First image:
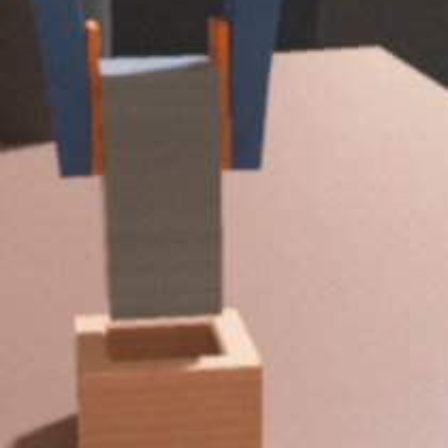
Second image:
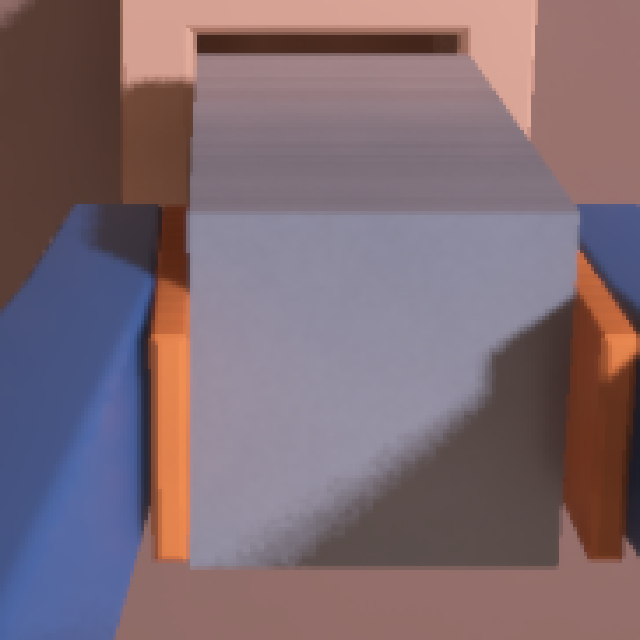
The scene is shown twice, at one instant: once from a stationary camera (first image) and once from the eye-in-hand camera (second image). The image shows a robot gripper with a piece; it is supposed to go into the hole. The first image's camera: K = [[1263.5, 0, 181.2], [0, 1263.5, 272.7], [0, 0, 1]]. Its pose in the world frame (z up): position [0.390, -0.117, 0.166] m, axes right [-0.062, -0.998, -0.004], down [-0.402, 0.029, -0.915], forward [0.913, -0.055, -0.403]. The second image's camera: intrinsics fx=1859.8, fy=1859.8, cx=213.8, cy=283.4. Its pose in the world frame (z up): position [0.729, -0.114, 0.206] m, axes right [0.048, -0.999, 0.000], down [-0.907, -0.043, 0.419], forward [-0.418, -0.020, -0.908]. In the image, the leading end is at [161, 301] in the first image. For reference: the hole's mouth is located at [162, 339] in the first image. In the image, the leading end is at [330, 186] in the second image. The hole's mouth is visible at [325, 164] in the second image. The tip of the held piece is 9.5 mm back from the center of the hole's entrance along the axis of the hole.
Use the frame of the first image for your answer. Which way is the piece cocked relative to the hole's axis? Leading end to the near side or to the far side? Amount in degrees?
0°
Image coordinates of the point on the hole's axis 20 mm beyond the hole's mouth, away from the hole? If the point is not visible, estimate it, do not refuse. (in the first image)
[160, 259]
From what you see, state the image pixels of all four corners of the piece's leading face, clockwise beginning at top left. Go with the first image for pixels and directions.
[104, 288], [208, 282], [223, 316], [110, 321]
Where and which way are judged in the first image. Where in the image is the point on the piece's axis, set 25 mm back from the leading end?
[159, 199]
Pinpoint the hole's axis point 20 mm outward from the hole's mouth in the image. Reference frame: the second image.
[337, 215]
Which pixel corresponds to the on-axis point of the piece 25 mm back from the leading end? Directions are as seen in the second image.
[348, 262]
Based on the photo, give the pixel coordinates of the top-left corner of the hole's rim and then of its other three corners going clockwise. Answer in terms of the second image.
[195, 35], [459, 35], [450, 288], [195, 288]
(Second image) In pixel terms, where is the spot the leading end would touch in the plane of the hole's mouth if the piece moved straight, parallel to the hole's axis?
[325, 163]
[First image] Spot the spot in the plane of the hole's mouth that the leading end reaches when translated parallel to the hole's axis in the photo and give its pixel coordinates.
[162, 339]
